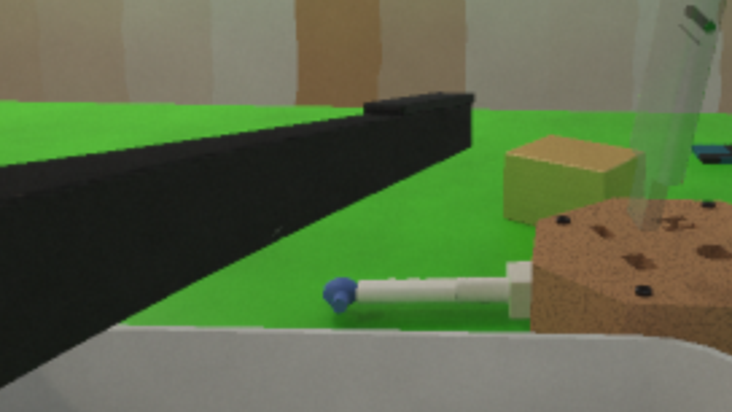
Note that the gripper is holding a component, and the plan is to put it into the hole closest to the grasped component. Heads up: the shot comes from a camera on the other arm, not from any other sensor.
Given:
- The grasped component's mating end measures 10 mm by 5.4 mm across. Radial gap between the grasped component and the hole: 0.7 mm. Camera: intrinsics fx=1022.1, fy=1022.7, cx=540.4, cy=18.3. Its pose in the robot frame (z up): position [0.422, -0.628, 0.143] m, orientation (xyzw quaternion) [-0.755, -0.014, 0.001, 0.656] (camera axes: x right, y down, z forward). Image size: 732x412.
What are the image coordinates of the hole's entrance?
(640, 262)
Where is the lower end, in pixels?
(642, 221)
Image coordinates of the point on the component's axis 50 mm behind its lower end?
(679, 56)
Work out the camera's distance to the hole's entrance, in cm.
29.1 cm
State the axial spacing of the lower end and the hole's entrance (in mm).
11.6 mm
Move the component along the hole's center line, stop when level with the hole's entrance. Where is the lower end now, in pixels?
(641, 262)
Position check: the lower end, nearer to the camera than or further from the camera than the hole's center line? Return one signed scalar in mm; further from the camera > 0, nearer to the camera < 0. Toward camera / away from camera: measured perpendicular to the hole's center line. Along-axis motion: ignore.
-0.1
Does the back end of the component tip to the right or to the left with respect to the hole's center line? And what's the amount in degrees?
right, 9°
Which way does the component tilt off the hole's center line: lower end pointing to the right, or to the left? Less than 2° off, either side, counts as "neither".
left
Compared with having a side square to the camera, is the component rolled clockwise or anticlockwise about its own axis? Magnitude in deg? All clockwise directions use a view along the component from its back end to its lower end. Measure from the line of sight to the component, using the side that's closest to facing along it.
Unclear from this view: somewhere between 18° anticlockwise and 52° anticlockwise. I'd look again from closer, or from another side.
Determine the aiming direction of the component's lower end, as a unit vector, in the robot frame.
[-0.14, 0.23, -0.96]
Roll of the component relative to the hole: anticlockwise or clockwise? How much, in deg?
Unclear from this view: probably between 22° clockwise and 13° anticlockwise. A closer look or another angle would help.
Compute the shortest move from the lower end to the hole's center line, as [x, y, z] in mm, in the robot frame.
[-0.2, 0.1, 0.0]
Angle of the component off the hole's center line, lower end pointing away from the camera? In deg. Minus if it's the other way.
+12
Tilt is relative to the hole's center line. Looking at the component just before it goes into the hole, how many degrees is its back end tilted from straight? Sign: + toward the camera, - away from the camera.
+12°
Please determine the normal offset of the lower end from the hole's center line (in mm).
0.3 mm
